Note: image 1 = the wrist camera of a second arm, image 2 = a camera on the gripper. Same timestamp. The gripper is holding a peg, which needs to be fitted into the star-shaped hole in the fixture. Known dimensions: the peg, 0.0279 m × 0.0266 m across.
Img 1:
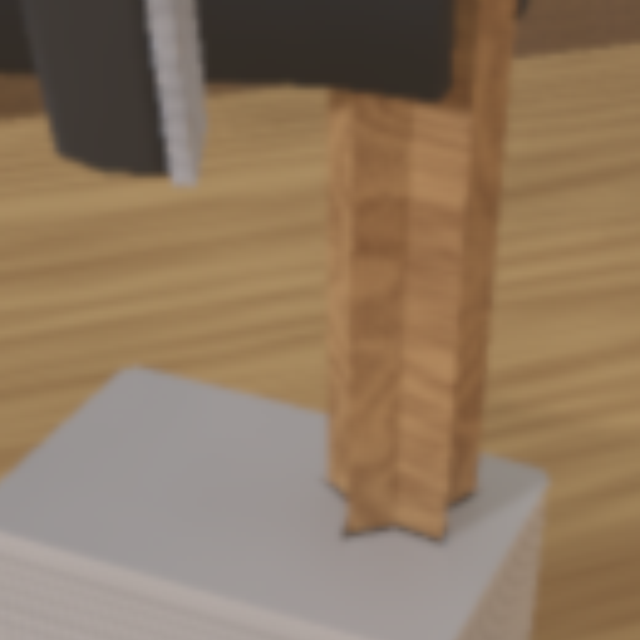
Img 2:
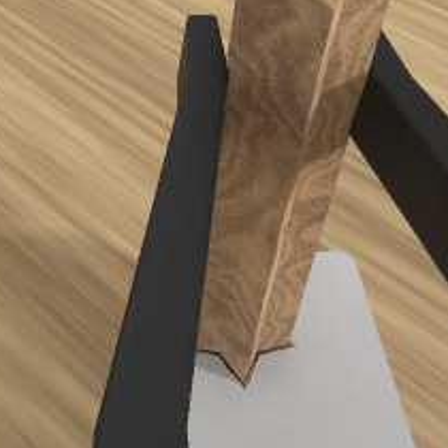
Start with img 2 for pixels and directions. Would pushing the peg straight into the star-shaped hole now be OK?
Yes. It's lined up and straight, so slide it straight in.
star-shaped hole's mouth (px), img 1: [399, 499]
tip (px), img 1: [399, 497]
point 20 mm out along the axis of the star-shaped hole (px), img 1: [403, 406]
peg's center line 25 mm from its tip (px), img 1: [404, 379]
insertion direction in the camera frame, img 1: [-0.04, 0.76, 0.65]
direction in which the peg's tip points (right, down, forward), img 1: [-0.04, 0.76, 0.65]
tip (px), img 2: [234, 328]
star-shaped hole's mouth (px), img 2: [234, 329]
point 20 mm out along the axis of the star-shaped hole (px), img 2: [242, 286]
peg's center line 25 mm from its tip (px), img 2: [245, 274]
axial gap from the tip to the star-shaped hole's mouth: 0.4 mm
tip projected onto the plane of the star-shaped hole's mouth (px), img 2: [234, 329]
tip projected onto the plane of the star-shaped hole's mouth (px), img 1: [399, 499]
